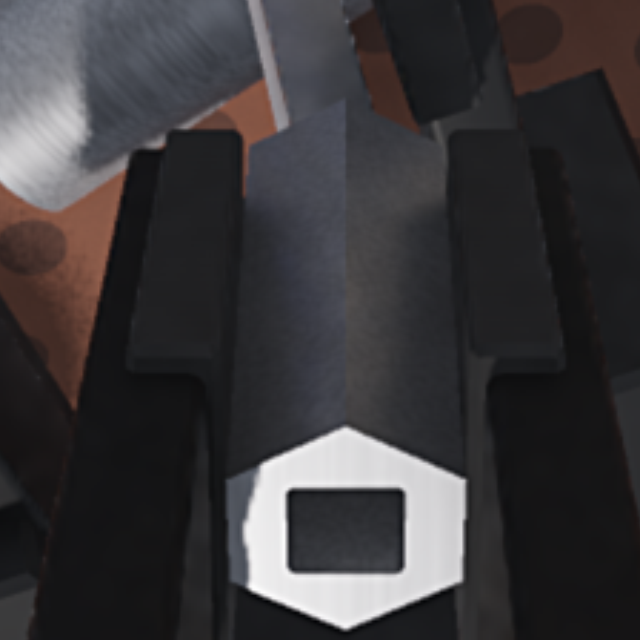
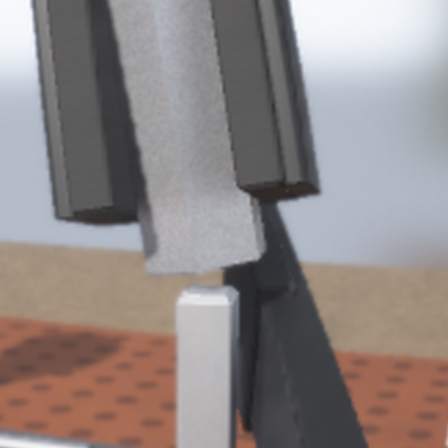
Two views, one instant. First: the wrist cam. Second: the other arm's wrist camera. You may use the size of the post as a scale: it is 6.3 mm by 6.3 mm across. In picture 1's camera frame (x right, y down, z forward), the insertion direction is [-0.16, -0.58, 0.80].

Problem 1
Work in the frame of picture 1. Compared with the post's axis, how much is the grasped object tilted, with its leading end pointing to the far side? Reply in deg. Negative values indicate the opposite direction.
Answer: 5

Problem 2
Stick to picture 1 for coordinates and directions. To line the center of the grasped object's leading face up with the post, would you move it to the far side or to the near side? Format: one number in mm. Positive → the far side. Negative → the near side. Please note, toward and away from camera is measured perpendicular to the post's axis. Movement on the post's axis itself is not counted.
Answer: 4

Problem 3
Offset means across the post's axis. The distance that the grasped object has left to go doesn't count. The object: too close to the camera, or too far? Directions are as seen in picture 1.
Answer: Too close

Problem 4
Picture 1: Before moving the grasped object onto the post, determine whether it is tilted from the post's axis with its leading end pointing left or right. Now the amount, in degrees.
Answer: right, 8 degrees

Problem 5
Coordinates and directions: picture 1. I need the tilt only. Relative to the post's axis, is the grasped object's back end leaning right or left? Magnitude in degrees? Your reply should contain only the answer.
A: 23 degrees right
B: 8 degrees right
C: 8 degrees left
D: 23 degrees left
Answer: C
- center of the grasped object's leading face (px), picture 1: (345, 189)
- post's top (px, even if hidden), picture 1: (349, 218)
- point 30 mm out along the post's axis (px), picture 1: (431, 535)
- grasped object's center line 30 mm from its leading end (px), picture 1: (345, 496)
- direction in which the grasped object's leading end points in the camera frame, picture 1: [0.00, -0.54, 0.84]
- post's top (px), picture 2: (208, 290)
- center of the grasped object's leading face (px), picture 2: (208, 263)
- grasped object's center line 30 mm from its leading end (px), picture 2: (166, 12)
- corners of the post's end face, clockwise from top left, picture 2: (189, 284), (233, 285), (227, 296), (181, 294)
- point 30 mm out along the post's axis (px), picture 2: (204, 23)
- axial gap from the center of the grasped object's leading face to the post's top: 2 mm
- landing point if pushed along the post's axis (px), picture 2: (208, 281)
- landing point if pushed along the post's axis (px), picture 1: (340, 170)

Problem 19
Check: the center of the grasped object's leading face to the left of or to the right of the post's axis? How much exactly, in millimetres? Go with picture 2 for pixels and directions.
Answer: 0 mm
